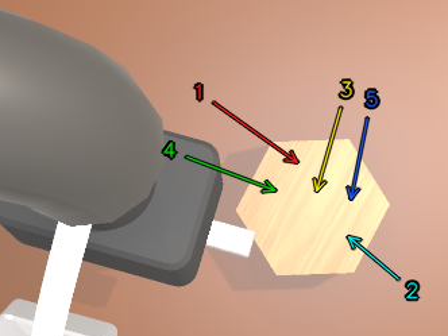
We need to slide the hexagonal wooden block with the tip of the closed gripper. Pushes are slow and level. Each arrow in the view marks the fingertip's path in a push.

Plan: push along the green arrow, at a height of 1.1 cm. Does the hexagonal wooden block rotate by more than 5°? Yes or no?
No
